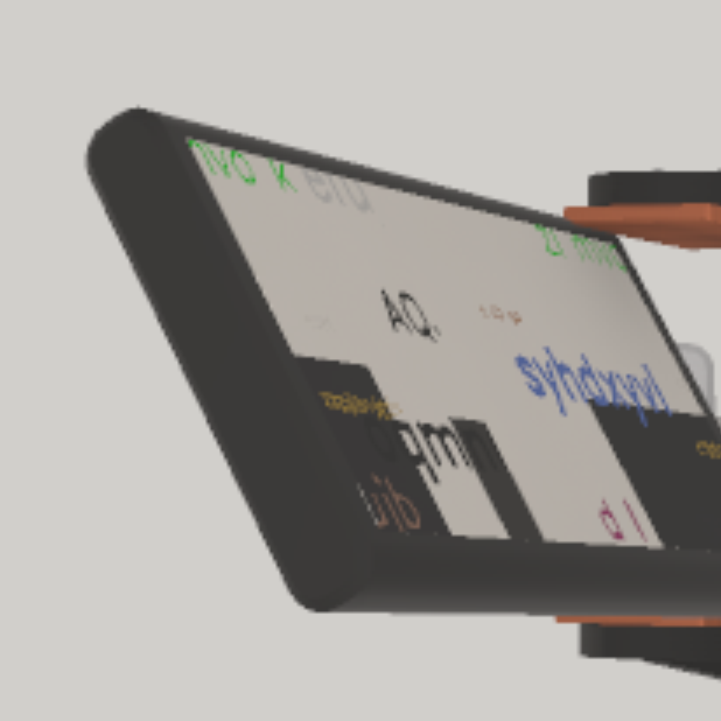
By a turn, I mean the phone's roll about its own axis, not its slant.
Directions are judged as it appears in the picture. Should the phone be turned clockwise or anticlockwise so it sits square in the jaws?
clockwise
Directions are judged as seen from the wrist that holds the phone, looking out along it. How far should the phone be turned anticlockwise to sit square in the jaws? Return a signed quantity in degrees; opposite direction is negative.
31.3
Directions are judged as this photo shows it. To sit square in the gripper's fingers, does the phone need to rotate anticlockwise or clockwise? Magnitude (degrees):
31.3° clockwise
